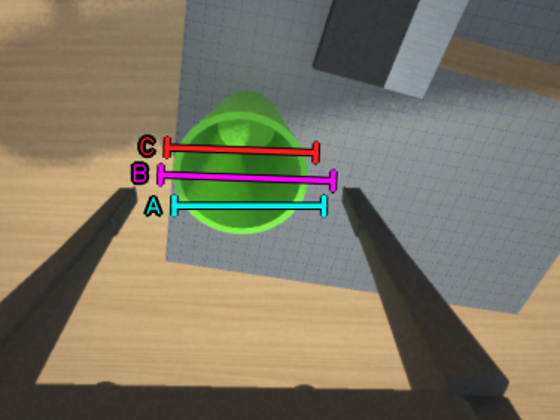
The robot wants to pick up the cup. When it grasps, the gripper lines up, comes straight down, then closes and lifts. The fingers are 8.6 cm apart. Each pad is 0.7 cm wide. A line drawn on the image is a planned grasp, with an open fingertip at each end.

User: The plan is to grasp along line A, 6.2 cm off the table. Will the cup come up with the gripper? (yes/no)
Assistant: no
